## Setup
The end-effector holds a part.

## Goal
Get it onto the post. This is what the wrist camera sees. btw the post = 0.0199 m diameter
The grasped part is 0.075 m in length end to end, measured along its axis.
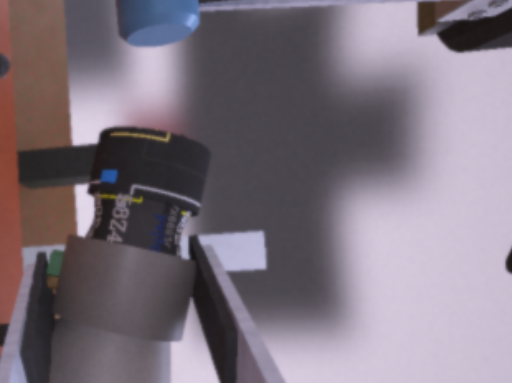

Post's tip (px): (159, 36)
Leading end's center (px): (154, 144)
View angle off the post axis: 72.2°
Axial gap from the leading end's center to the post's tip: 26 mm
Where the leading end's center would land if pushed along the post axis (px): (145, 46)
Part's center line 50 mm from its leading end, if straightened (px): (171, 327)
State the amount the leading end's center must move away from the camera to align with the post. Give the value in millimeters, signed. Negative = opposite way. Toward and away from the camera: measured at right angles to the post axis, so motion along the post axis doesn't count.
-6
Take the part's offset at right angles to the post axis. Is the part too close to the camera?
No.
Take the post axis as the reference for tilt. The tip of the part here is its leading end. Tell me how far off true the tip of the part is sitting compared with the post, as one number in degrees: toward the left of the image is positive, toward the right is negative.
-16.9°
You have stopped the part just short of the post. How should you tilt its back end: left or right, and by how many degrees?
Right, 16.9°
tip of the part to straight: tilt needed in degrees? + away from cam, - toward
-8.2°
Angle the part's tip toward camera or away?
toward
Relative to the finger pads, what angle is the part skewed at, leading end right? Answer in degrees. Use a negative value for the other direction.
18.4
